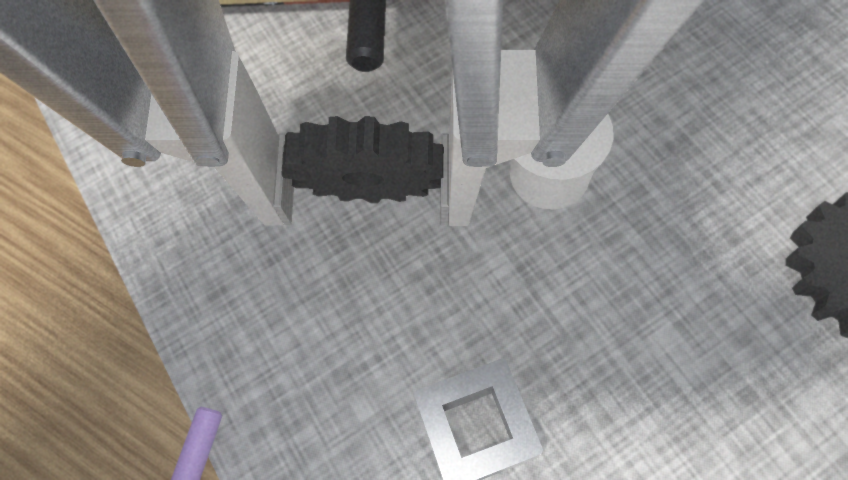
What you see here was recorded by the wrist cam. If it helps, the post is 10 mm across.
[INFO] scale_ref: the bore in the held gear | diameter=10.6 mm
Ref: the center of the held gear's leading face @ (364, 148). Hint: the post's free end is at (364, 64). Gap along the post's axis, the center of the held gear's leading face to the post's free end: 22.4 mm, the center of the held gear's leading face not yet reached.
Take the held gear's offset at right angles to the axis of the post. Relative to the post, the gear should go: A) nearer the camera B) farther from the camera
A
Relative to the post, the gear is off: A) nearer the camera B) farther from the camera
B
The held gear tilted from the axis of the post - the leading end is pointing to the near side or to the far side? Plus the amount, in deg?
Near side, 8 degrees
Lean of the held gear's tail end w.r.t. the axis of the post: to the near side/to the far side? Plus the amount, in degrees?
Far side, 8 degrees
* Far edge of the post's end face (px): (364, 72)
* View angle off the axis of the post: 53 degrees
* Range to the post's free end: 18.7 cm
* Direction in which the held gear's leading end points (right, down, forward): [0.02, -0.97, 0.24]
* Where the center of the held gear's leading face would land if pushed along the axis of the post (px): (368, 75)
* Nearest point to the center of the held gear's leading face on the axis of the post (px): (360, 138)
